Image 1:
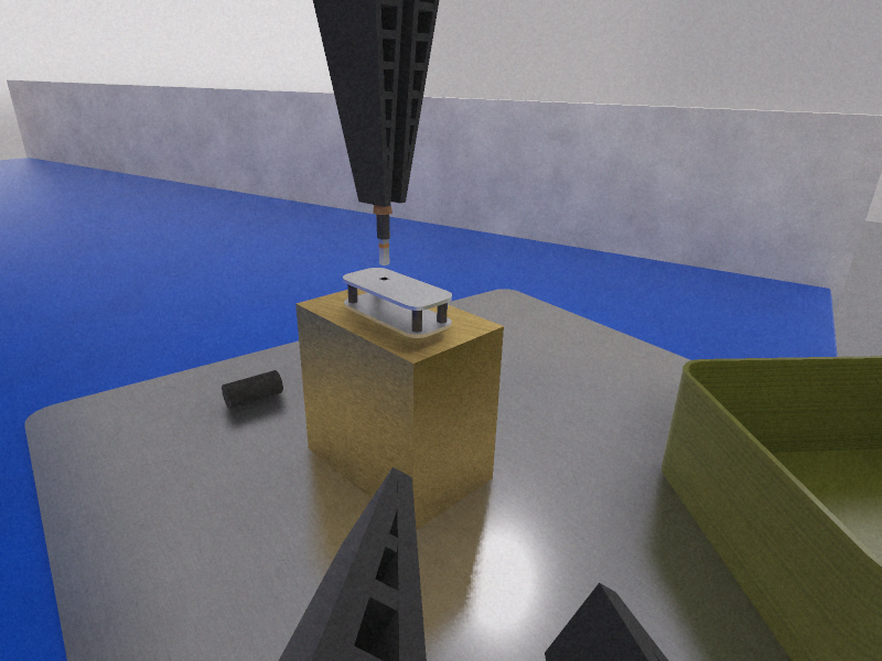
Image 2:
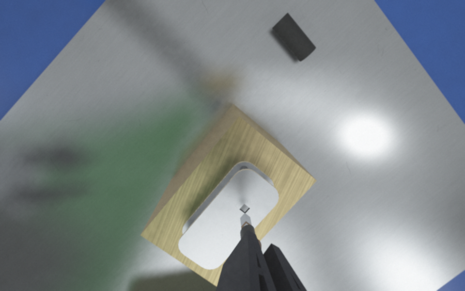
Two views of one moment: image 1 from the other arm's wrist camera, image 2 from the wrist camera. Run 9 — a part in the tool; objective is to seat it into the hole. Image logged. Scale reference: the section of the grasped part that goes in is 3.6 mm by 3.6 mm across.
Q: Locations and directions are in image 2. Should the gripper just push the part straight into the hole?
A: Yes. It's lined up and straight, so guide it straight in.

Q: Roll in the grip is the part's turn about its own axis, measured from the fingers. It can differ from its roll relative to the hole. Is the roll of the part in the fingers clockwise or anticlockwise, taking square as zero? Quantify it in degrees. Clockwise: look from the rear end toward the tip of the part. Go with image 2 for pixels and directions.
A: Hard to tell from this view: probably between 15 degrees clockwise and 22 degrees anticlockwise. A closer look or another angle would help.

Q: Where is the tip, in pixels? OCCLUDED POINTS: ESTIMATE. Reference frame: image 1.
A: (384, 264)

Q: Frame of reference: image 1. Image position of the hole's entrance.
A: (384, 278)

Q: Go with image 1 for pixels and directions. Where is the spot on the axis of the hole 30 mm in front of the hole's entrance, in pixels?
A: (383, 220)

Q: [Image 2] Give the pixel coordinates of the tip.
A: (245, 216)

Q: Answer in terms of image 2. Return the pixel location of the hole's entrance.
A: (244, 208)

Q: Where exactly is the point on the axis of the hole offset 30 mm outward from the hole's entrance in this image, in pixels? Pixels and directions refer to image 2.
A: (250, 242)

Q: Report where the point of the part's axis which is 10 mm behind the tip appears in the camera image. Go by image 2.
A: (246, 227)

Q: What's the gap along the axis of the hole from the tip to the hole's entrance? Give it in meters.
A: 0.008 m

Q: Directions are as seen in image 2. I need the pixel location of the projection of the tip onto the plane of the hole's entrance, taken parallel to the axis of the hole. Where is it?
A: (243, 209)

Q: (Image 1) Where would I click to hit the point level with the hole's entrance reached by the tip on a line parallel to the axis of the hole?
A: (384, 279)
